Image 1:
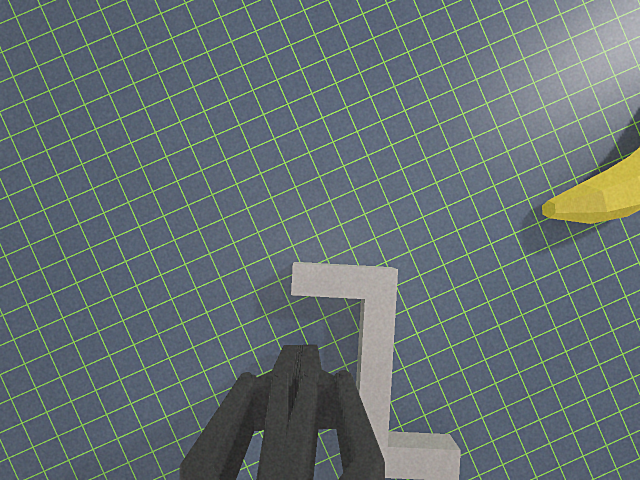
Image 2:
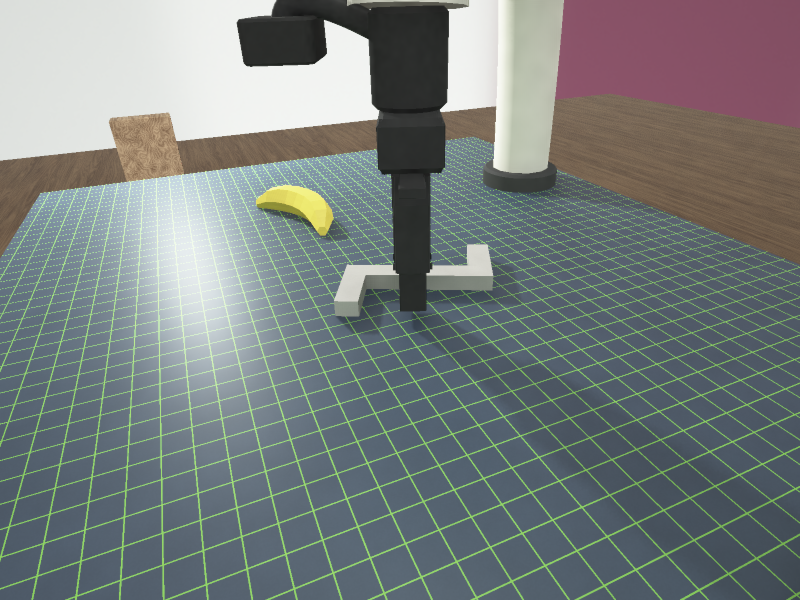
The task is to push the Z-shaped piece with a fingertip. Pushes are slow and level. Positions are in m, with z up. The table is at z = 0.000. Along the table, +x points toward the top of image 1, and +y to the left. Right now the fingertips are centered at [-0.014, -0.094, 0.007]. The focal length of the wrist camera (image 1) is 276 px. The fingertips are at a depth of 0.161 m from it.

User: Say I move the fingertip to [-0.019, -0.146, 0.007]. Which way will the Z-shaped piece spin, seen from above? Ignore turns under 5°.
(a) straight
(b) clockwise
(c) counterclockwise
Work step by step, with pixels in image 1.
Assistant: The push goes from [300, 360] to [389, 368].
In image 1, it goes mostly right.
The center of mass is at [373, 367].
The push's line passes through the center of mass.
Pushing right, through the center of mass, slides it with almost no turn.
Answer: a
